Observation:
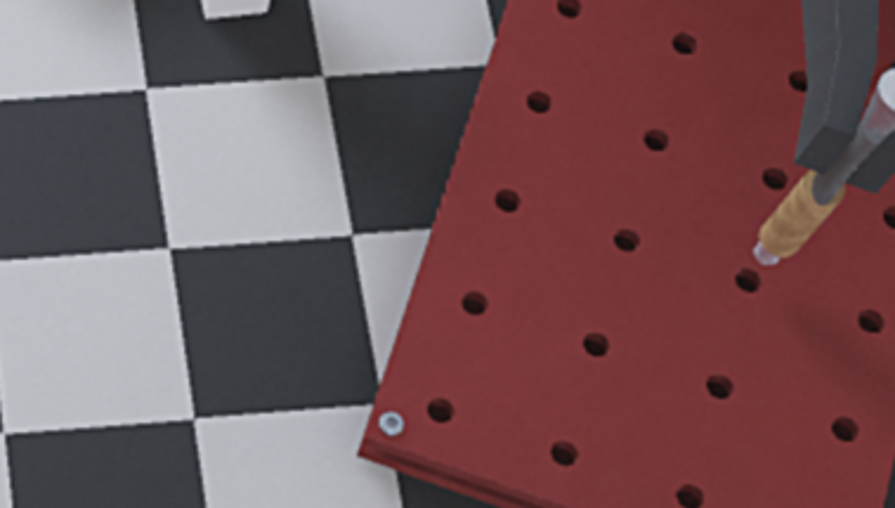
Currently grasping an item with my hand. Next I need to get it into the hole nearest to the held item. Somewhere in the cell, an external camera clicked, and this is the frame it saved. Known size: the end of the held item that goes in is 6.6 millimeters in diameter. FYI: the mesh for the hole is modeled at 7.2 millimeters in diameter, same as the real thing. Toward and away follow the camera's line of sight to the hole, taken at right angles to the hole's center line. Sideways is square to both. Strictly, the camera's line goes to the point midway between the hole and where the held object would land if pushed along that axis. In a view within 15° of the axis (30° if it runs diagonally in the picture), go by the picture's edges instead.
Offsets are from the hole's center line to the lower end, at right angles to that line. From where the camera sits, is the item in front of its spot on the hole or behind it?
behind
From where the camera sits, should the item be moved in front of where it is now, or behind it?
in front
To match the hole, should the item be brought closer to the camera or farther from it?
Closer
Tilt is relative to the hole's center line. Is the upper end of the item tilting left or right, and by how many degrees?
Right, 3 degrees
